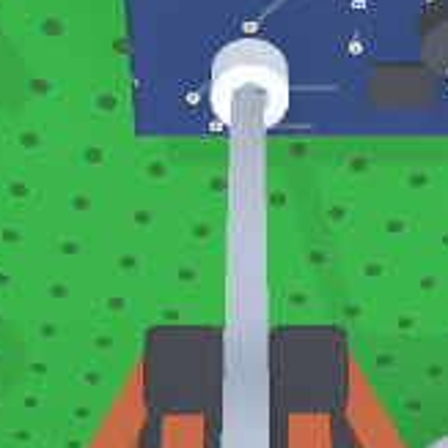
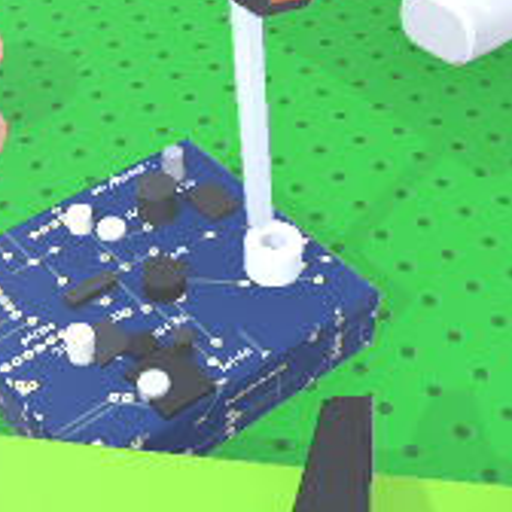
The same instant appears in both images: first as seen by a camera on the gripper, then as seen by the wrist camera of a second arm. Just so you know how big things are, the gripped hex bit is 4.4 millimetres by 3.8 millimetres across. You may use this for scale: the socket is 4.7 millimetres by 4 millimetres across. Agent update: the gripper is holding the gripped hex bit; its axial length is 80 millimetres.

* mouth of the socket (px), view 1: [249, 101]
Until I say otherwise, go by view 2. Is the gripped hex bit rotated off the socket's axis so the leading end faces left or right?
right
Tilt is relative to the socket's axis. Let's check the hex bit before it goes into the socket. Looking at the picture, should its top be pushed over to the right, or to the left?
Right
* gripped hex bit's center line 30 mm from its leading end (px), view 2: [248, 66]
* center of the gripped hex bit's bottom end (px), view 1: [247, 107]
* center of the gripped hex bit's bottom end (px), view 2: [259, 220]
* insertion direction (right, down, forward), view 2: [-0.08, 0.63, 0.77]
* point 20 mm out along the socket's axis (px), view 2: [276, 140]
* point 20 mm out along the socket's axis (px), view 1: [250, 206]
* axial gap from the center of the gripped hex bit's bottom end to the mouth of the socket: 6.1 mm
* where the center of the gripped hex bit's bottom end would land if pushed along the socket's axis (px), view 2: [259, 248]
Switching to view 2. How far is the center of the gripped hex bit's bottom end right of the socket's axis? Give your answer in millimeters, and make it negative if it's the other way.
-2.3
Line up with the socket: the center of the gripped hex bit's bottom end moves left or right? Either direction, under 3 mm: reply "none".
none
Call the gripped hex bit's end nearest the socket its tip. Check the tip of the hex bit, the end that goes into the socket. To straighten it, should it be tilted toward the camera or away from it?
Toward the camera
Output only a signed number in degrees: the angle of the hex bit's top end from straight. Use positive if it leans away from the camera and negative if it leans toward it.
-3
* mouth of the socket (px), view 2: [274, 239]
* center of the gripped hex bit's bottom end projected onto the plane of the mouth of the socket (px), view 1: [247, 77]
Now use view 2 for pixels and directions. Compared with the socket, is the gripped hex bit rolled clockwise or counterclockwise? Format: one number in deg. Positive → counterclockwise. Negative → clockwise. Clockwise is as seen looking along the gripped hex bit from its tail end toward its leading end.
0
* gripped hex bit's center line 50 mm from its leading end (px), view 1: [246, 409]
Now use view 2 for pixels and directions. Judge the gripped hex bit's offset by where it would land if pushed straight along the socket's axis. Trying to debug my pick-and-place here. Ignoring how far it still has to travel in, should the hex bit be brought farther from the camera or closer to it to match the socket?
Farther
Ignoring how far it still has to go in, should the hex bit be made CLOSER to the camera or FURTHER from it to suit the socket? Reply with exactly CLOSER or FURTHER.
FURTHER
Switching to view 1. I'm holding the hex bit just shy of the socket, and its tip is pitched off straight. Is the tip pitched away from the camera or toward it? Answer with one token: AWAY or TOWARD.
AWAY
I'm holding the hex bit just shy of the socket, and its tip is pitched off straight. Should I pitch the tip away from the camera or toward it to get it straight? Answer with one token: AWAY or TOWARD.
TOWARD
